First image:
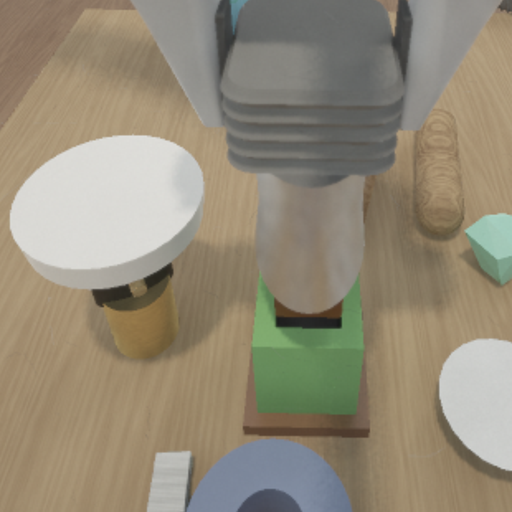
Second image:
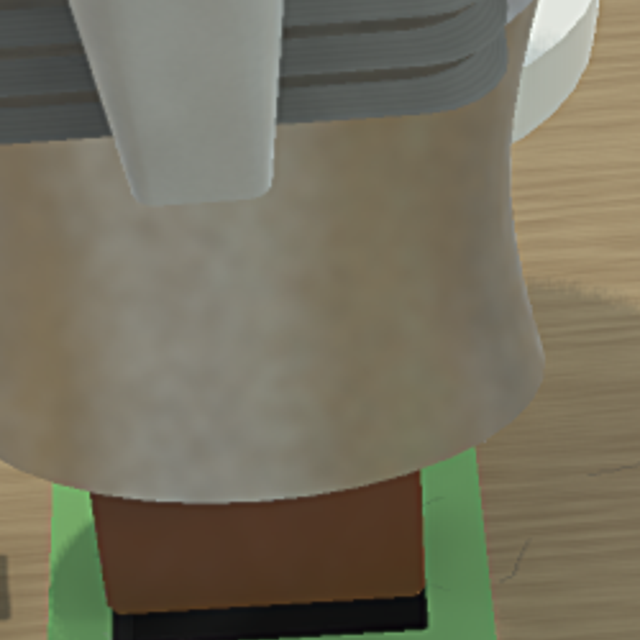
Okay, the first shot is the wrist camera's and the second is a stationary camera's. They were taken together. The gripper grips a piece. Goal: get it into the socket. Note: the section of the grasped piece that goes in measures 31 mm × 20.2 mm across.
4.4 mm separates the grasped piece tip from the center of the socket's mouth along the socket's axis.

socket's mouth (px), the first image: (309, 284)
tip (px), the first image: (309, 276)
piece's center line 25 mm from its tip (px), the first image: (310, 223)
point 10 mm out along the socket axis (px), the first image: (309, 265)
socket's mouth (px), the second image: (267, 563)
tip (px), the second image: (264, 533)
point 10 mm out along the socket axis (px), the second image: (260, 494)
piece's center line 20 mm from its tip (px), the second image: (250, 389)
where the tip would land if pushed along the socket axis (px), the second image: (267, 563)
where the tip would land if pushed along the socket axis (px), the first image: (309, 284)
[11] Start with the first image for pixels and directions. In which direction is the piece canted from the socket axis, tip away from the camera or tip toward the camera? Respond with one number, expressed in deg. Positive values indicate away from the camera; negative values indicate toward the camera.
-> 0
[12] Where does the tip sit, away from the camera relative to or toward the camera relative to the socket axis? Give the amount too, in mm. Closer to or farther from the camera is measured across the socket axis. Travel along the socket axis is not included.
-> 0.0 mm
